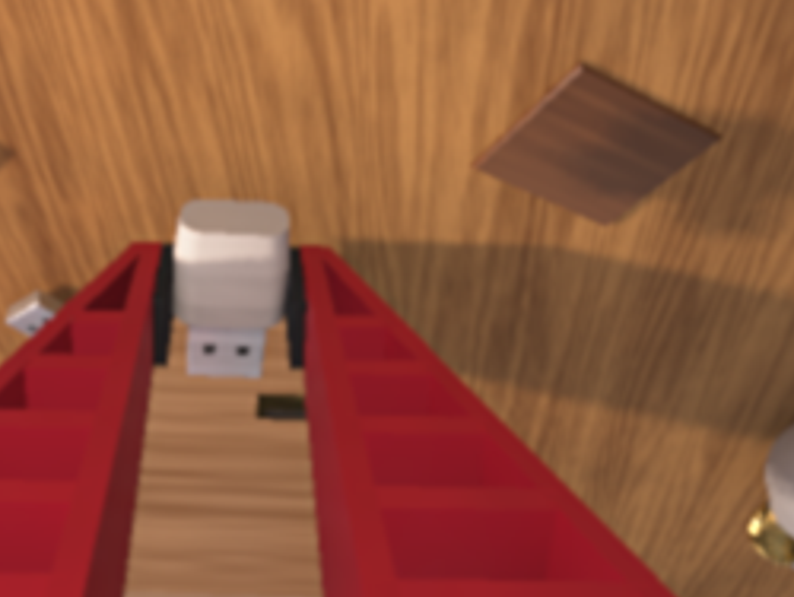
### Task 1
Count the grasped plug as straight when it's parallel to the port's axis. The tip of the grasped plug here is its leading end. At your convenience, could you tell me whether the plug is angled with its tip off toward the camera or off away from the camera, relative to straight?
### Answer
Toward
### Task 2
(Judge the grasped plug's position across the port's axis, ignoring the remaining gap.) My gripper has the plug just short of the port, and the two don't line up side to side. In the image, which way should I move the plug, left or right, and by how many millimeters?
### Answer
Right, 11.7 mm
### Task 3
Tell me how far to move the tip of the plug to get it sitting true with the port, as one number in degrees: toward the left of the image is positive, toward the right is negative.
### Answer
-3°
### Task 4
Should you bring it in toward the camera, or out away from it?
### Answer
Out away from it
